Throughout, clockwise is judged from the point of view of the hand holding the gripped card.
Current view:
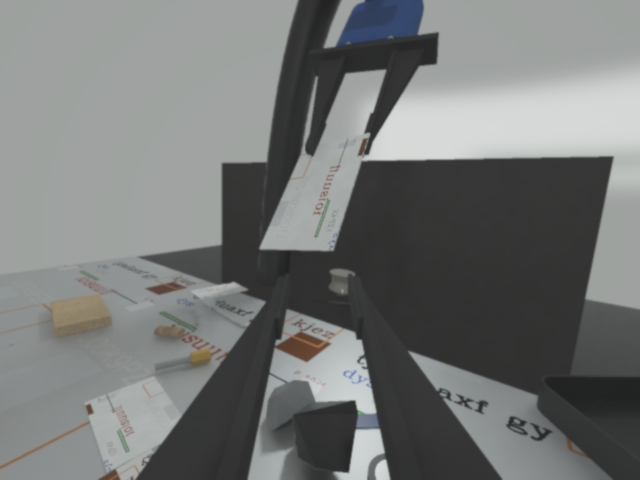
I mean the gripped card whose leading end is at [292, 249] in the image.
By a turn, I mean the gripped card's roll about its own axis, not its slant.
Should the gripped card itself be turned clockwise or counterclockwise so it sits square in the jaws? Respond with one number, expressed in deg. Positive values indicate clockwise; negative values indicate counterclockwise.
-15
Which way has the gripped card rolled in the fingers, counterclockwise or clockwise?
Clockwise
